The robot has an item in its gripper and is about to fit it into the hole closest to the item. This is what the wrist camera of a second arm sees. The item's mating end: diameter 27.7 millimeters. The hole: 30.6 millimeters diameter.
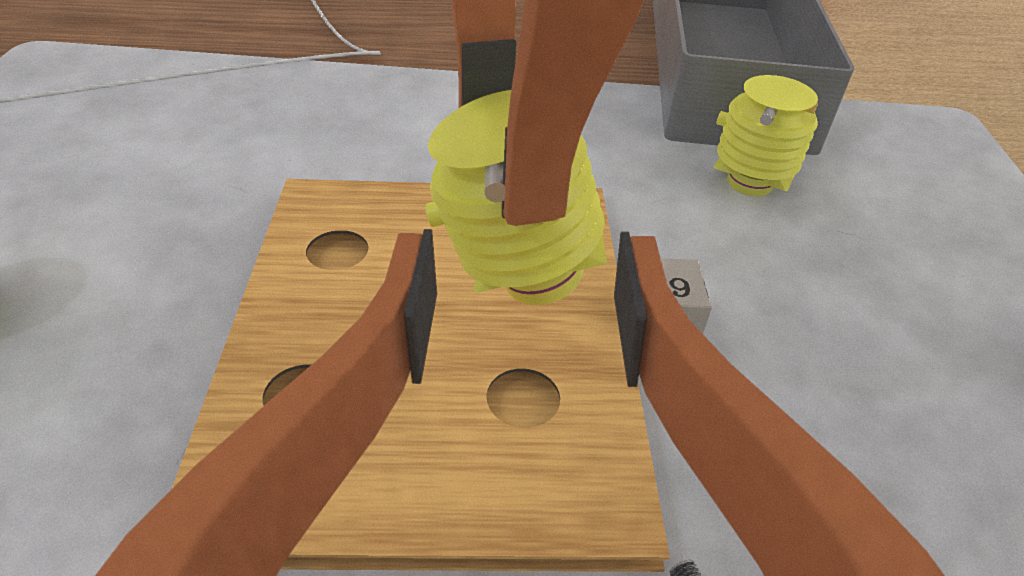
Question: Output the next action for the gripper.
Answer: Tilt the item's rear end 18.6° to the right, pivoting on its tip. Shift the item 3.6 mm to the left and 1.5 mm away from the viewer. Then slide it straight in.

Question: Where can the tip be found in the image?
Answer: [544, 277]

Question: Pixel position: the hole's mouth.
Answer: [523, 396]

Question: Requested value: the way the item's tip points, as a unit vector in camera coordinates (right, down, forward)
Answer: [0.27, 0.70, 0.65]

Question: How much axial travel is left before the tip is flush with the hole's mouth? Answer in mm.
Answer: 68.9 mm

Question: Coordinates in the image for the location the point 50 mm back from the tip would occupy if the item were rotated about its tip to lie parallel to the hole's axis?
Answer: [558, 153]

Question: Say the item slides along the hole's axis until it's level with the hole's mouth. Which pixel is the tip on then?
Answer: [531, 400]

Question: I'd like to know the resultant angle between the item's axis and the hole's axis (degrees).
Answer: 18.6°
